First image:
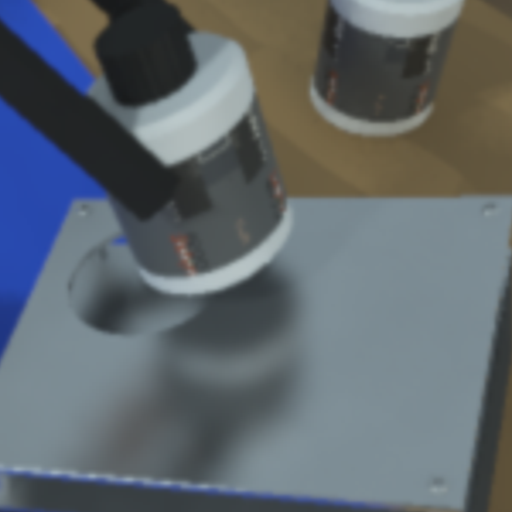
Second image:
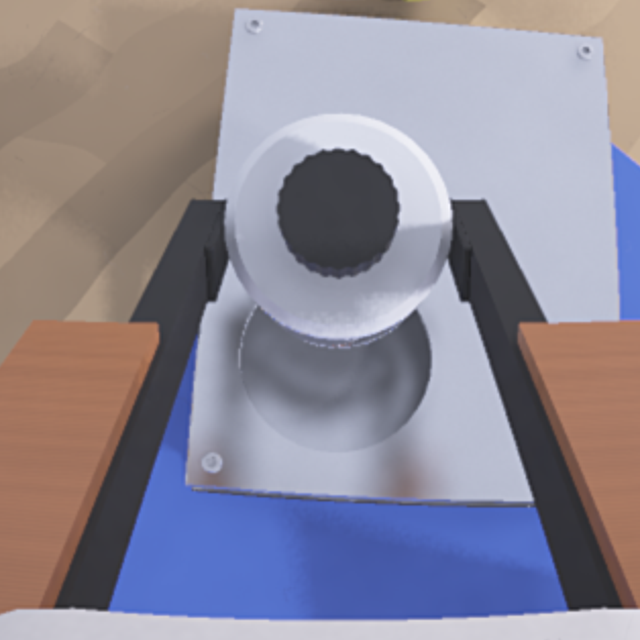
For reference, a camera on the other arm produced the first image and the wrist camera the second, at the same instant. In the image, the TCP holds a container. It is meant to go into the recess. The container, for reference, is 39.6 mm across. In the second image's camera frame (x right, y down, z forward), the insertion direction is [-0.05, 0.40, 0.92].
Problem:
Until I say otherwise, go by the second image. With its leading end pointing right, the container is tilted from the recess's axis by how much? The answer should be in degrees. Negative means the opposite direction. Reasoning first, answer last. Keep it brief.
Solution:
Leading end at [338, 257]
50 mm back along its center line: [338, 215]
If it were straight, that would be at [352, 170]
The difference has a component of 14.4 px left
At about 6.0 px/mm, that's 14.4 / 6.0 = 2.4 mm
Its tail end leans asin(2.4 / 50) = 3° that way, so its leading end points right
Final answer: 3
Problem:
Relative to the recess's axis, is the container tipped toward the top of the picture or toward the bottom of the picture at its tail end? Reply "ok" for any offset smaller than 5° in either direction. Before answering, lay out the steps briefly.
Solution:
Leading end at [338, 257]
50 mm back along its center line: [338, 215]
If it were straight, that would be at [352, 170]
The difference has a component of 43.7 px toward the bottom of the picture
At about 5.61 px/mm, that's 43.7 / 5.61 = 7.8 mm
Its tail end leans asin(7.8 / 50) = 9° that way, so its leading end points toward the top of the picture
Final answer: Down
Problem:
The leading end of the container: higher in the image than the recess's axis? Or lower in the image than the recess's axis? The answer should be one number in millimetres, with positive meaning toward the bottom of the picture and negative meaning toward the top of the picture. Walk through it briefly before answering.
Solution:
Leading end at [338, 257], recess at [336, 356]
Gap along the axis ≈ 9.5 mm
Pushed straight in, it lands at [336, 269]
Its miss has a component of 87.1 px toward the top of the picture
Scale that way ≈ 4.31 px/mm
Offset = 87.1 / 4.31 = 20.2 mm
Final answer: -20.2
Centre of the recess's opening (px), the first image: [146, 276]
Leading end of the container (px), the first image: [216, 245]
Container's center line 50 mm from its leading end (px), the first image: [147, 59]
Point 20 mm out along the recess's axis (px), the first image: [129, 214]
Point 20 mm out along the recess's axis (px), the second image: [341, 338]
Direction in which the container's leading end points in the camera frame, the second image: [0.00, 0.25, 0.97]
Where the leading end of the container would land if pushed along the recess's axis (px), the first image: [222, 274]
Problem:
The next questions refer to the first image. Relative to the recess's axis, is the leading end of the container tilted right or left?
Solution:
Right
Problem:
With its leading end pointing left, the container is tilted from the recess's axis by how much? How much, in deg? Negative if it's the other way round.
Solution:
-7
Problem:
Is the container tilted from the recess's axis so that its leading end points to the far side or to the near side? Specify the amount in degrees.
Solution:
Near side, 6°
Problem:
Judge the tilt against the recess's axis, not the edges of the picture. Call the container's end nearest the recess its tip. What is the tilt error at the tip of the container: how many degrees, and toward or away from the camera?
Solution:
6° toward the camera
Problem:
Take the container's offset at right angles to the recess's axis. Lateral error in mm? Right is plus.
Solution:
18.9 mm
